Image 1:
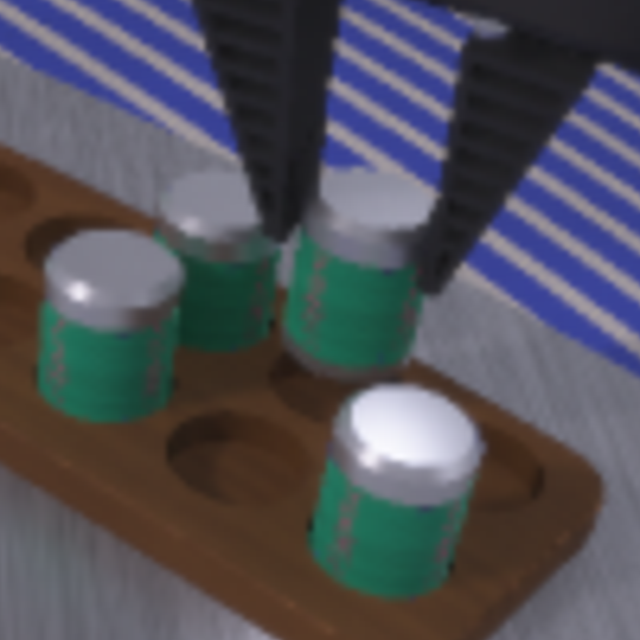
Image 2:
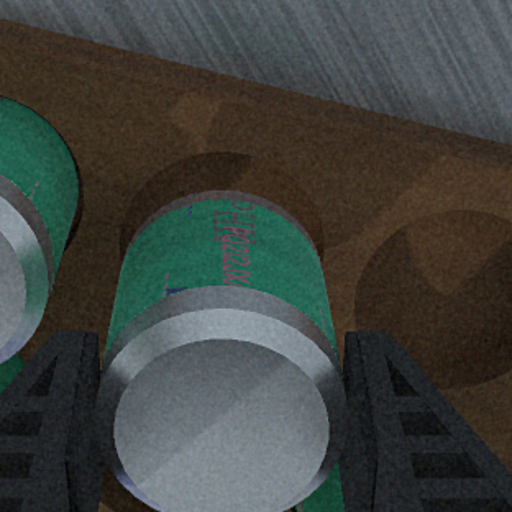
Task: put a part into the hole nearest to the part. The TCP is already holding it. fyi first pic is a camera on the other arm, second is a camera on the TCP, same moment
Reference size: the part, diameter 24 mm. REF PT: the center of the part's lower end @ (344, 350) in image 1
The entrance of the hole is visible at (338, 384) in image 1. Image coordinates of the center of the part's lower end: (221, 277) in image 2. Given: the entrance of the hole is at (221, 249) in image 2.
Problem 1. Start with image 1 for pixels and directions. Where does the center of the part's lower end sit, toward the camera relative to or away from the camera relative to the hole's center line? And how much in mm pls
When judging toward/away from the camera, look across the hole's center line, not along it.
0 mm

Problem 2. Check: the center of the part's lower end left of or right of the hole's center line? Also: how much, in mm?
0 mm
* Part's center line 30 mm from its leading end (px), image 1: (372, 216)
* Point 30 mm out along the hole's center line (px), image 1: (365, 253)
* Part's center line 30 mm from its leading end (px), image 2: (221, 411)
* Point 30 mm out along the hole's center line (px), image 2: (221, 367)
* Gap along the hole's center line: 8 mm
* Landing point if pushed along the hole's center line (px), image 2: (221, 250)
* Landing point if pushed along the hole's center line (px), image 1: (337, 384)
